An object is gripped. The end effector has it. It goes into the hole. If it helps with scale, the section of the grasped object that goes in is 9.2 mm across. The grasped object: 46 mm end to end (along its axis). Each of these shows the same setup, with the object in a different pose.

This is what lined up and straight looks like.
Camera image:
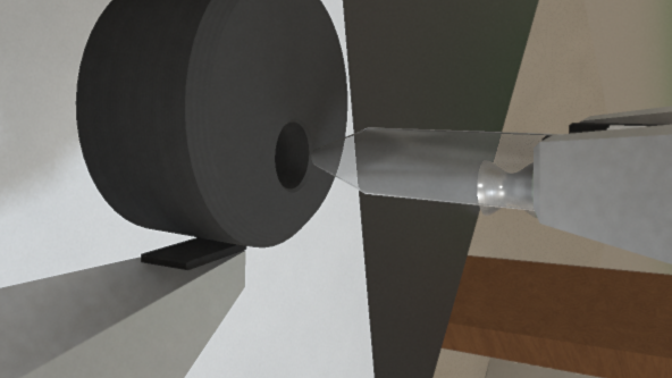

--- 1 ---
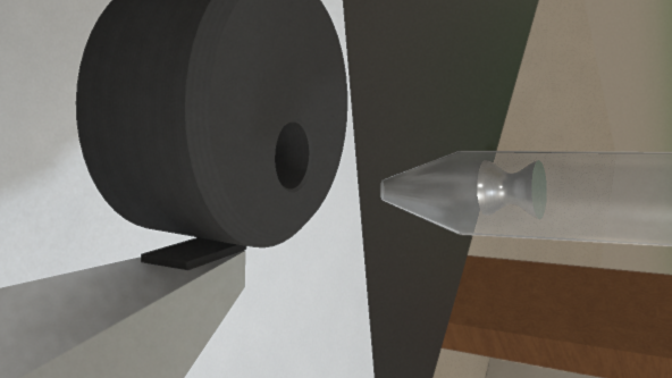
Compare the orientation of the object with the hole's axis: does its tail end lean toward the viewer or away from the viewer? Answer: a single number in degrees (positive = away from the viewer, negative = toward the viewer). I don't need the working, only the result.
14
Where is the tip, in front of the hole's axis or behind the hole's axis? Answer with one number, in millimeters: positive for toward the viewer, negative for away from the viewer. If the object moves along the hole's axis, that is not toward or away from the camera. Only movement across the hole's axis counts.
13.6

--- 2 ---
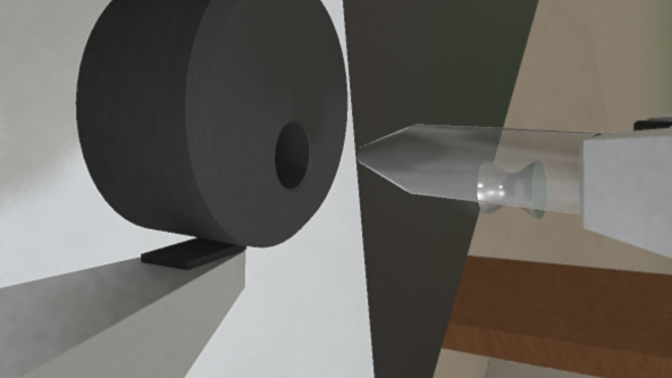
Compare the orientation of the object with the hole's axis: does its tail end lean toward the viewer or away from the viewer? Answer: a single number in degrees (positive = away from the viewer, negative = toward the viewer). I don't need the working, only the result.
-8
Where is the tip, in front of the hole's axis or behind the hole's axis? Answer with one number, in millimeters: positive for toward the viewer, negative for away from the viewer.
-1.2

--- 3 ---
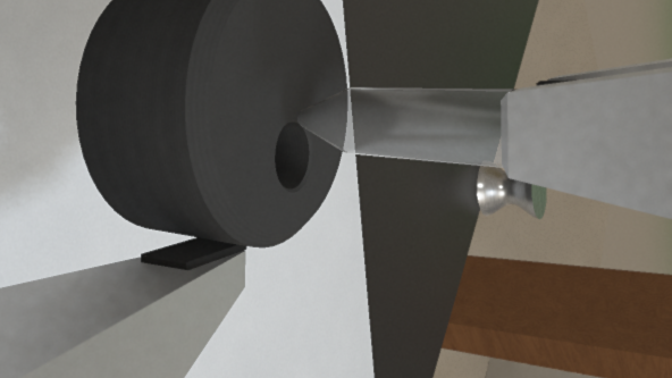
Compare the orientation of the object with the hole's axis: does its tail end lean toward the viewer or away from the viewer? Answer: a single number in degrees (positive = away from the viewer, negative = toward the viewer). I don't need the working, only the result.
-6
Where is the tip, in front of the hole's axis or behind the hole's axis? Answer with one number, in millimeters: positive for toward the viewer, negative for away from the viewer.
0.8

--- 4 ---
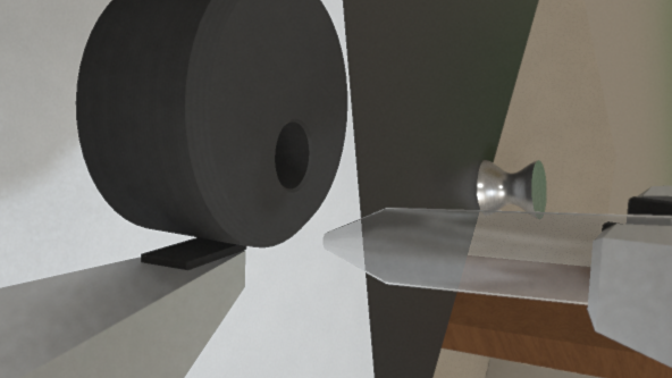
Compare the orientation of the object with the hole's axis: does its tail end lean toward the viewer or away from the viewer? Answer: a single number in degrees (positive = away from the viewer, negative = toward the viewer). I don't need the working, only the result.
0
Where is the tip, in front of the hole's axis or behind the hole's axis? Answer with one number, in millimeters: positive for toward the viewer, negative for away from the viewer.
8.2

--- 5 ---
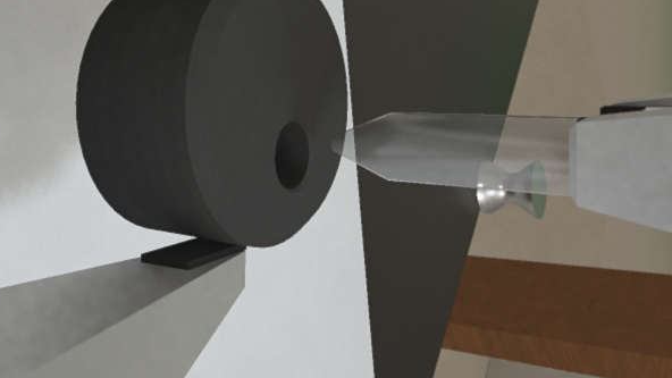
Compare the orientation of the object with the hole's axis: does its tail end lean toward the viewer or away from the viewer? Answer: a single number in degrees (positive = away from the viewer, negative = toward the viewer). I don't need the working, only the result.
0
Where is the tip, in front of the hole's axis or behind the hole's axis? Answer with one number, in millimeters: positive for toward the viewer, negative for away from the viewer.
0.4

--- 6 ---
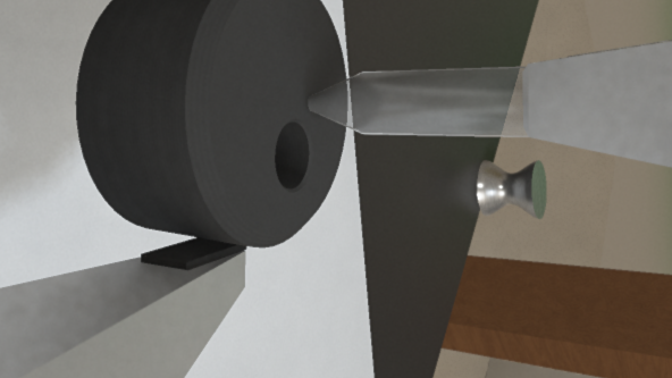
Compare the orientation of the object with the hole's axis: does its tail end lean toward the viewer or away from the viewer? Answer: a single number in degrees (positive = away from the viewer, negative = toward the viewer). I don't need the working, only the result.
7
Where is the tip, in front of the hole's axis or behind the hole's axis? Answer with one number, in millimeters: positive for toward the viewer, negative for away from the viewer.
-3.8

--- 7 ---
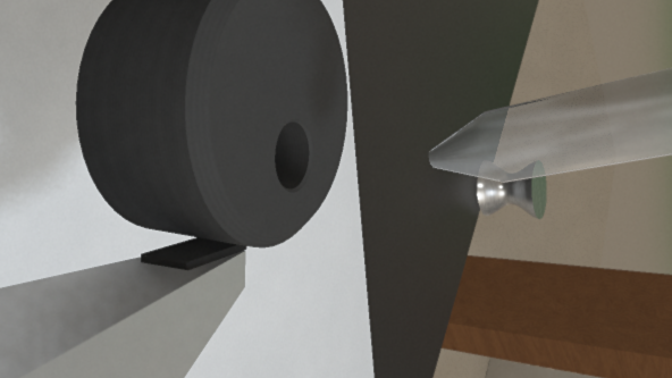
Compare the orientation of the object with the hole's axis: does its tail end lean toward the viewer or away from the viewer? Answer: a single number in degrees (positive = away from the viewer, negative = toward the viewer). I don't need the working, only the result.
-3
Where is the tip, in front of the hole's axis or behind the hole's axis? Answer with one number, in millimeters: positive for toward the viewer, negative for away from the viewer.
-2.8
